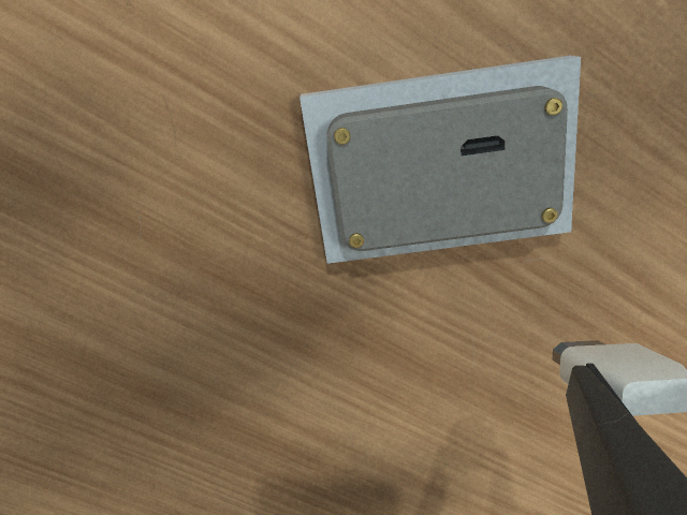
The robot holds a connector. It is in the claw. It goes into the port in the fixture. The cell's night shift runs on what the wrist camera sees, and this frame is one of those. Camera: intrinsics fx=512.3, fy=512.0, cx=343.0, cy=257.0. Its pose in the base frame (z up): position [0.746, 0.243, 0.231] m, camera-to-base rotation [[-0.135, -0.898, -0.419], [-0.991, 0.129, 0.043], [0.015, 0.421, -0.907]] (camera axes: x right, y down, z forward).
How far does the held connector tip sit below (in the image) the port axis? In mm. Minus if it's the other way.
37

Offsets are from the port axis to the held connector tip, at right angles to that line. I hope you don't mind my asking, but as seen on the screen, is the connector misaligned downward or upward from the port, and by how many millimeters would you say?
Downward, 37 mm

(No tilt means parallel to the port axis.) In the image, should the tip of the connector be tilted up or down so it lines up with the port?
up

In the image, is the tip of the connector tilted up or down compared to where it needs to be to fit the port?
down

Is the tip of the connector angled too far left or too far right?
Too far left

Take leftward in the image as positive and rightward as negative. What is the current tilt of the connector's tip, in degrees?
6.1°

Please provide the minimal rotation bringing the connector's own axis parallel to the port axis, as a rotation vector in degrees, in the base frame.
[-8, -15, 0]

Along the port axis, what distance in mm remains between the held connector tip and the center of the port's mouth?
64 mm

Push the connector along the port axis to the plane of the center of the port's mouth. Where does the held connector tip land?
(502, 246)

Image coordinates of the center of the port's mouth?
(482, 145)

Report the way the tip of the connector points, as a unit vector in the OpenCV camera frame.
[-0.12, -0.15, 0.98]

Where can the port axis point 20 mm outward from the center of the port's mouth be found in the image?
(500, 160)

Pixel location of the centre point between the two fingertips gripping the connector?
(638, 377)

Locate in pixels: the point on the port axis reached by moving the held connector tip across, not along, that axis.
(559, 210)

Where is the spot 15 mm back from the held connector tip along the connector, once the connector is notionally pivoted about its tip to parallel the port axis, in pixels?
(607, 388)

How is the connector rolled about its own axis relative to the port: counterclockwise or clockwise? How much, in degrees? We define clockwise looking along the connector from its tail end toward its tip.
8.3° clockwise

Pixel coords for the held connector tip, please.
(578, 349)

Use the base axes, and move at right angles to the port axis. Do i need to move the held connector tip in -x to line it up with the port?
No

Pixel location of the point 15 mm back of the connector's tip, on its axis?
(617, 371)

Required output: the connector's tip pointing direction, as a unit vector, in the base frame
[-0.26, 0.14, -0.96]
